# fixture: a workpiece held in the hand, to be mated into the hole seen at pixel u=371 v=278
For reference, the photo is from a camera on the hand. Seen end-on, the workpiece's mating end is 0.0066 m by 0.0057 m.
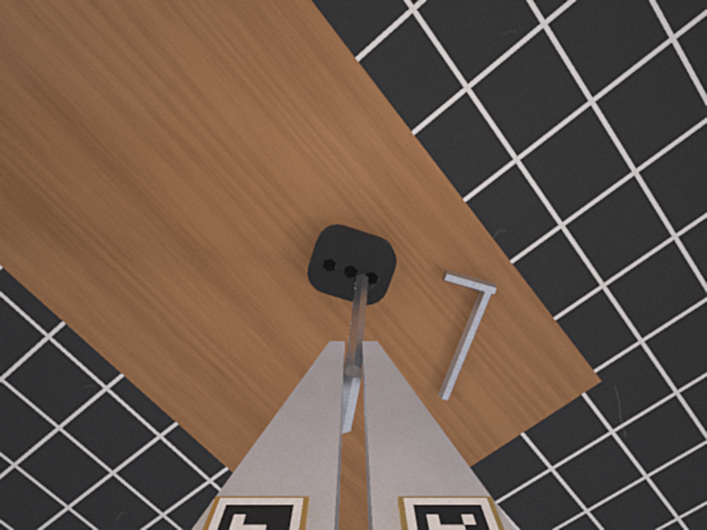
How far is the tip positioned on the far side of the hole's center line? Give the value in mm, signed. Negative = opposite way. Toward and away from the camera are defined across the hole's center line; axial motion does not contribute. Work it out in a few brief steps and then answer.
Tip at (361, 279), hole at (371, 278)
Gap along the axis ≈ 2.6 mm
Pushed straight in, it lands at (361, 277)
Its miss has a component of 1.8 px to the near side
Scale that way ≈ 1.94 px/mm
Offset = 1.8 / 1.94 = 0.9 mm
So: -0.9
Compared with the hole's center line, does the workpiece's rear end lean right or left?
Left
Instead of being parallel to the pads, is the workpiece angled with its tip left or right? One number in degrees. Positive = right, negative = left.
4
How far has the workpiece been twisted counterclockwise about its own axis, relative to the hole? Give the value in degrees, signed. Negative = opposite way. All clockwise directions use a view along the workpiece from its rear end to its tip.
10
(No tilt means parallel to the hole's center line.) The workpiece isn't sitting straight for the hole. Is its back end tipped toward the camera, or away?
Away
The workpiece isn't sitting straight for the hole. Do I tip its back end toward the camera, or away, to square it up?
Toward
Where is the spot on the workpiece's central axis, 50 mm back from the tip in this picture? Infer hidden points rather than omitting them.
(355, 345)
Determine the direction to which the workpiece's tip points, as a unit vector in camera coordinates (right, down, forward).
[0.07, -0.47, 0.88]
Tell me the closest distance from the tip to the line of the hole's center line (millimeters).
4.7 mm
